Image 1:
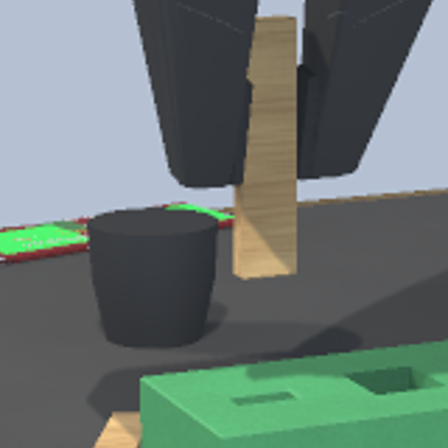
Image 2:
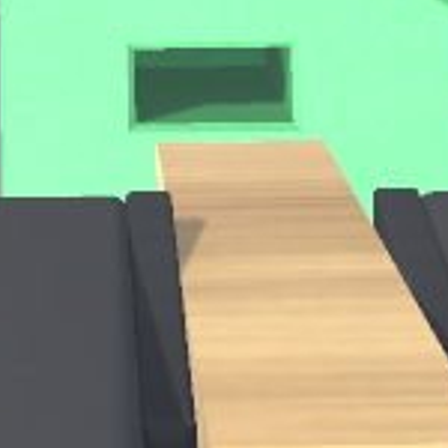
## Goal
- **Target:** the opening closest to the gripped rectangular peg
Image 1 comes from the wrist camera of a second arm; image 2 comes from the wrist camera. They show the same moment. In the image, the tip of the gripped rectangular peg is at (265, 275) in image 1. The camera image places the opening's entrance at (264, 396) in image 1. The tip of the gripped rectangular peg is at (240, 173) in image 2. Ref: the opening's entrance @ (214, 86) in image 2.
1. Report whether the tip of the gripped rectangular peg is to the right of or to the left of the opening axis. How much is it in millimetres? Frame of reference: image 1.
0 mm
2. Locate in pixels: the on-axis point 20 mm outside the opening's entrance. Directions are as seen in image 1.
(263, 261)
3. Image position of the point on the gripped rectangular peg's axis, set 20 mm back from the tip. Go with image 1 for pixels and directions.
(265, 136)
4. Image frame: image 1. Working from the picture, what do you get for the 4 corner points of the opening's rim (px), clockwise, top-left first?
(227, 396), (287, 388), (300, 396), (240, 404)
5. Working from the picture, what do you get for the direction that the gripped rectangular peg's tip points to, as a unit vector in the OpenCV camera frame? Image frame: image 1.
[0.02, 0.98, 0.21]
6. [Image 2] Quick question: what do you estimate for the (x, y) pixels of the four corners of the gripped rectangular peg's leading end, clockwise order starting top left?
(156, 141), (323, 138), (325, 205), (157, 208)
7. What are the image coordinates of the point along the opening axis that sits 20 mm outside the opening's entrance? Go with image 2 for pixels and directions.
(244, 175)
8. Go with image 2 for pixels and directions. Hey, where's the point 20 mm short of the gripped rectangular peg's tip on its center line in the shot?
(288, 310)
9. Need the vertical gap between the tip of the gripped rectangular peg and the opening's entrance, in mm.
18
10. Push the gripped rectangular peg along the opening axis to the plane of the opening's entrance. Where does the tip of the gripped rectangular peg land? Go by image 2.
(214, 93)
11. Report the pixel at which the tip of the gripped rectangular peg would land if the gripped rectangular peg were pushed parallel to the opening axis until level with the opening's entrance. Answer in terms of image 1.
(265, 397)
